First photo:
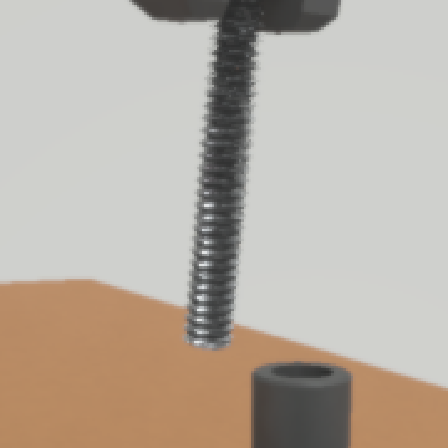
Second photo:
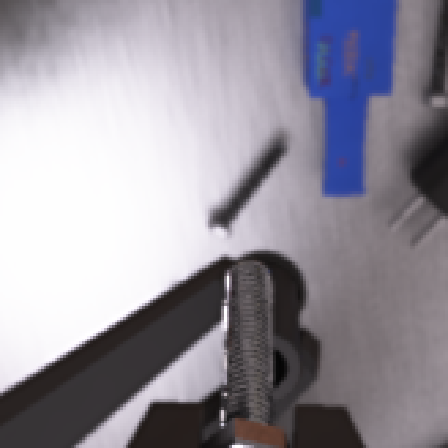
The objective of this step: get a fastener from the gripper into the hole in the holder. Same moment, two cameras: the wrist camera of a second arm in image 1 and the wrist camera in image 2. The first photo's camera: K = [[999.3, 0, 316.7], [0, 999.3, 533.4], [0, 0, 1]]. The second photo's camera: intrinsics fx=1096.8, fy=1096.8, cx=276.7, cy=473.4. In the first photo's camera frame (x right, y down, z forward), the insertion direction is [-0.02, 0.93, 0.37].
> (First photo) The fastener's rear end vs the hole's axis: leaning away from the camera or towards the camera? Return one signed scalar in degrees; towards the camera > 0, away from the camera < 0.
6

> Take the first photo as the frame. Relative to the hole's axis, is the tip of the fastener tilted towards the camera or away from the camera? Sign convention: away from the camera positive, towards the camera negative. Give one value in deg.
6

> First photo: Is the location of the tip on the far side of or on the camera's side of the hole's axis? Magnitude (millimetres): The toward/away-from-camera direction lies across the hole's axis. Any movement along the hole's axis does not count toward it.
far side, 8.7 mm

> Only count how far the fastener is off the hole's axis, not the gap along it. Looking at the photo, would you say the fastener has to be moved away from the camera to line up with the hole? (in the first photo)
No

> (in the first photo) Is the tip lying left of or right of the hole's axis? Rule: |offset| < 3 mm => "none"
left

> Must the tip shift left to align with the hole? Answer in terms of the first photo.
no

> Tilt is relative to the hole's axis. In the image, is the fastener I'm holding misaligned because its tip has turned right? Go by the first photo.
No

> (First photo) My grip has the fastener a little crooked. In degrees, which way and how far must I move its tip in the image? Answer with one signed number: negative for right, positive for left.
-6°
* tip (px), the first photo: (207, 342)
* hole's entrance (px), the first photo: (301, 371)
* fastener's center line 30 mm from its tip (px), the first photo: (233, 66)
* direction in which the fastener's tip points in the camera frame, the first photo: [-0.14, 0.88, 0.46]
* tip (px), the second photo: (249, 278)
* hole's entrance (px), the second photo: (262, 368)
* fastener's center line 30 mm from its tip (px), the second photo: (247, 411)
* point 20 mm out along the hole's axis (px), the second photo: (262, 435)
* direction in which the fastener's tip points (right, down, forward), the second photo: [-0.01, -0.63, 0.77]
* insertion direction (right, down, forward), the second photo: [-0.01, -0.50, 0.86]
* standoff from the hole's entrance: 1.4 mm
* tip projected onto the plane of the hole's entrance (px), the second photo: (249, 275)
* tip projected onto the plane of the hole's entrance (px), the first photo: (207, 354)
